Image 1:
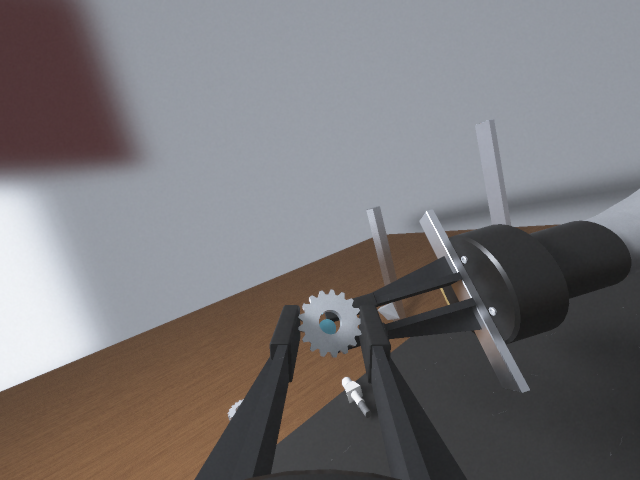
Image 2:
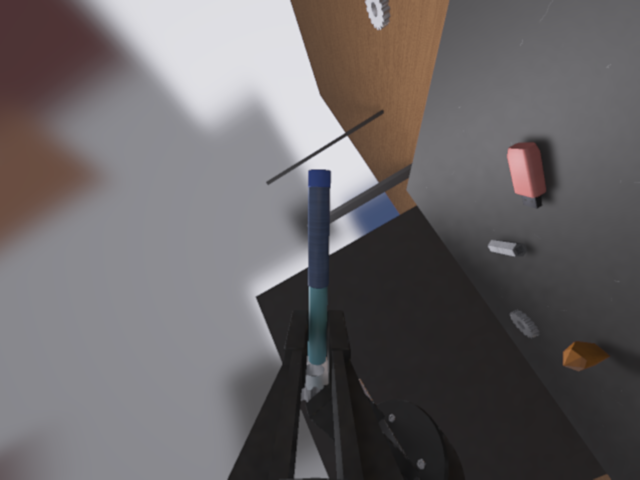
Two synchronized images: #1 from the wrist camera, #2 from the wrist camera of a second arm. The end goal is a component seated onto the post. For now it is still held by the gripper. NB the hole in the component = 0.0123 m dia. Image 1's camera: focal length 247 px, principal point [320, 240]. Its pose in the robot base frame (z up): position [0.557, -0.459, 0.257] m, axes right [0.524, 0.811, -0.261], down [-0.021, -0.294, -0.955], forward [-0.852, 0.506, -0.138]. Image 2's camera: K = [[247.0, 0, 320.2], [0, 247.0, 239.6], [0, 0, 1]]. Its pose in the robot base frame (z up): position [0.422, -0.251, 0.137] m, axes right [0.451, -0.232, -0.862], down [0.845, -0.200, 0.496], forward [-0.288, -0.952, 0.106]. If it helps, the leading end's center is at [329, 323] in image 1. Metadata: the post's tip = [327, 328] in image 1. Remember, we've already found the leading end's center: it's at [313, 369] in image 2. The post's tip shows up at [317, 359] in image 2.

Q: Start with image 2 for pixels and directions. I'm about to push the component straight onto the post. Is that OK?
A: No. Swing the component's back end 5 degrees to the far side, pivoting on its leading end. Move the component 1.9 mm right and 1.7 mm to the far side. Then guide it straight on.
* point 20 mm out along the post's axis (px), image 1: [326, 325]
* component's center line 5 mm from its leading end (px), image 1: [330, 322]
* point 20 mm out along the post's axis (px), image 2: [316, 389]
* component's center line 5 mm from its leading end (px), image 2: [313, 377]
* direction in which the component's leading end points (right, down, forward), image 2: [0.00, -1.00, -0.09]
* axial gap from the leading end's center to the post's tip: 5.3 mm
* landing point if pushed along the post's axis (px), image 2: [313, 361]
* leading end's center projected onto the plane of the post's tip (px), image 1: [329, 324]

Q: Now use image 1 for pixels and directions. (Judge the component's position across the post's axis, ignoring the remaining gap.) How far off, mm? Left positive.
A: -1.2 mm

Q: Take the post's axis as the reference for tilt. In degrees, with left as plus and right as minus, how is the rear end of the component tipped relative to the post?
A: -6°
